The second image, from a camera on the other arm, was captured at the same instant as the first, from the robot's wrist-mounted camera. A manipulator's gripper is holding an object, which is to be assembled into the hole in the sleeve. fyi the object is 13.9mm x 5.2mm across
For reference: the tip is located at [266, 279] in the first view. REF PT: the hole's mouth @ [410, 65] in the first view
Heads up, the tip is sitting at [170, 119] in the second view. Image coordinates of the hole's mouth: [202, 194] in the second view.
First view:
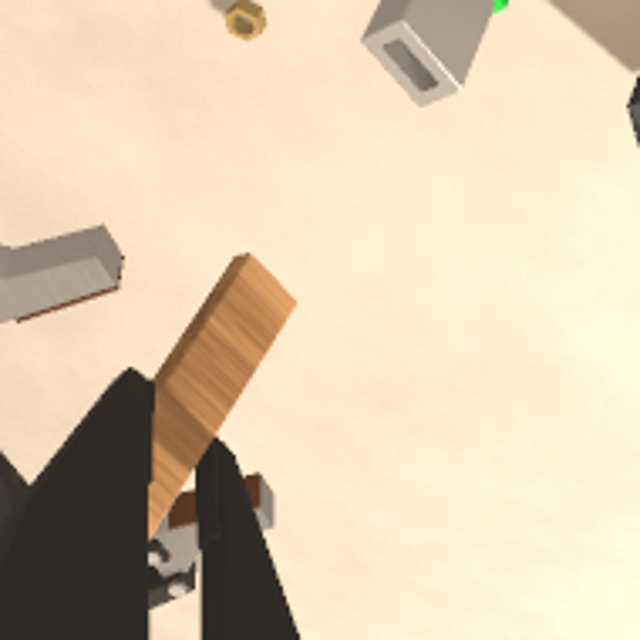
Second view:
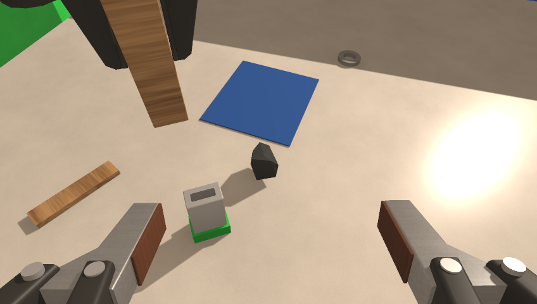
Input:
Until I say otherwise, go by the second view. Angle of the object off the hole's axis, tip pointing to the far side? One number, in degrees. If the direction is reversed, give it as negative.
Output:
9
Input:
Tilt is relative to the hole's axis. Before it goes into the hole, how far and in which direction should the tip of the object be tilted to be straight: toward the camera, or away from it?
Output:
9° toward the camera
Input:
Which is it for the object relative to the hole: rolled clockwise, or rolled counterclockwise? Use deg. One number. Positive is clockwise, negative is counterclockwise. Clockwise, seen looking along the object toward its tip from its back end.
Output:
0
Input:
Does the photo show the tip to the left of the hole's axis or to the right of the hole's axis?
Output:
left
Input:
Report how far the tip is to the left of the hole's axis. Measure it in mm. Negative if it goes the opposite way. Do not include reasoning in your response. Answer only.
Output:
5.9
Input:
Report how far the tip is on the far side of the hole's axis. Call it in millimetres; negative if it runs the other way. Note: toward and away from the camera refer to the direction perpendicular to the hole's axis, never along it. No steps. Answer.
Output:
-4.4
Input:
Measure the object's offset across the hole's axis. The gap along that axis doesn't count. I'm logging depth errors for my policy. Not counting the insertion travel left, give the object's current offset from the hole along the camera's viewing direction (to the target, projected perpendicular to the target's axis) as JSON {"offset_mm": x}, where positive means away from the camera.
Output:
{"offset_mm": -4.4}
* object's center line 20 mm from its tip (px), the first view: [211, 364]
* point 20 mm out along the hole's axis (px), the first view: [382, 126]
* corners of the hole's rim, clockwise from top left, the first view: [380, 46], [399, 37], [440, 84], [421, 92]
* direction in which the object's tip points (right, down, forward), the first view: [0.51, -0.77, 0.39]
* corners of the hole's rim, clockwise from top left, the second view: [189, 194], [213, 187], [216, 195], [191, 202]
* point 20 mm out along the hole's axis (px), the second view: [198, 174]
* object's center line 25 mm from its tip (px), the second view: [155, 74]
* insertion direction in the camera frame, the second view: [-0.03, 0.64, 0.77]
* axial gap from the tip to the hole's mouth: 66.6 mm
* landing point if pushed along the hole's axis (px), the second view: [194, 203]
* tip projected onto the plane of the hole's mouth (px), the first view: [378, 53]
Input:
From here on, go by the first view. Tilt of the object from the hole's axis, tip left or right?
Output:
right
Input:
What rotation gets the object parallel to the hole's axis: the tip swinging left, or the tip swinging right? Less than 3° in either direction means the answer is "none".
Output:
left
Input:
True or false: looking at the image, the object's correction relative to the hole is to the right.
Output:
True
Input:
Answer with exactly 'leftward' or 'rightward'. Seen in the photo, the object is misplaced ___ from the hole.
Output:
leftward
